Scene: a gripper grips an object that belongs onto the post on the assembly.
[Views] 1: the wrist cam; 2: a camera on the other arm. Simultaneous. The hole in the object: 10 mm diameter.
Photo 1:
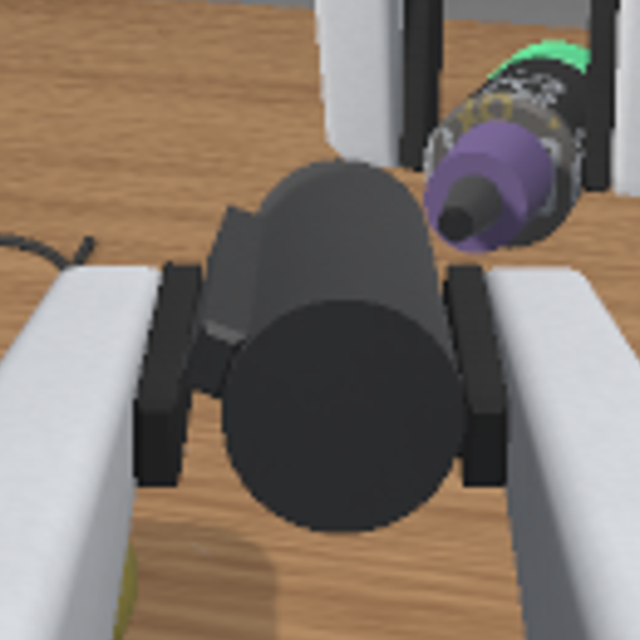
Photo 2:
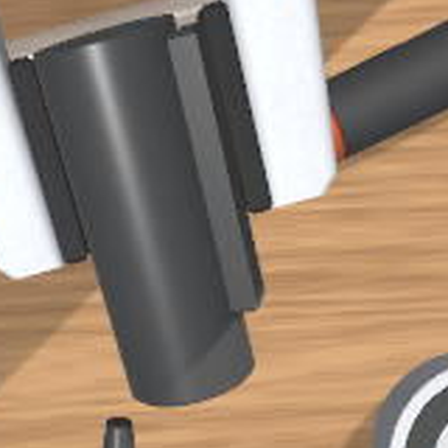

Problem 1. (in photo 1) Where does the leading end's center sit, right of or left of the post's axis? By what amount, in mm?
Left, 7.3 mm

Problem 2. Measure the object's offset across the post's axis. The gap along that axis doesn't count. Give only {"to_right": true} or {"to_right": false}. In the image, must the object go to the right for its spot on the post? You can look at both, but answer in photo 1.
{"to_right": true}

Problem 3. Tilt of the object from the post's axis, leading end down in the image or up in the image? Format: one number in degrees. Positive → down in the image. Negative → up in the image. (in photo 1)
-1

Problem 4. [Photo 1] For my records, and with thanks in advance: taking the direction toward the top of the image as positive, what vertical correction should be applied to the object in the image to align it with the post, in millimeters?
+0.9 mm

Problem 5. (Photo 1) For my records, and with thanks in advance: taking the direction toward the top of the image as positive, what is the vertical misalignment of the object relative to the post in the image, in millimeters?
-0.9 mm

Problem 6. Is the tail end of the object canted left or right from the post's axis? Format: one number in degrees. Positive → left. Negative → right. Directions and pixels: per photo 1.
-16

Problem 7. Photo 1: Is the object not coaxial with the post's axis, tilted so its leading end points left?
Yes
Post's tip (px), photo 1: [455, 224]
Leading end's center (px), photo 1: [339, 246]
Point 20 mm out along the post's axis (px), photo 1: [387, 302]
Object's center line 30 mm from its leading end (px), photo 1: [343, 397]
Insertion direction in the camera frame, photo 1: [0.24, -0.09, 0.97]
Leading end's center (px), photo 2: [193, 378]
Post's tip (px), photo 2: [119, 422]
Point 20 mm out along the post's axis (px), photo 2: [121, 223]
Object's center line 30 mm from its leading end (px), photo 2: [112, 70]
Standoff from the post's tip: 4.2 mm
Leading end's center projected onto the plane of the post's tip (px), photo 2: [191, 416]
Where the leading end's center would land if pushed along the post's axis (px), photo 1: [355, 231]

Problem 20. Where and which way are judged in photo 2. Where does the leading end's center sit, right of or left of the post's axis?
Right

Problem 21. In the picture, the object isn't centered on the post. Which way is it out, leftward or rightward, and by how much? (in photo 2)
Rightward, 7.2 mm
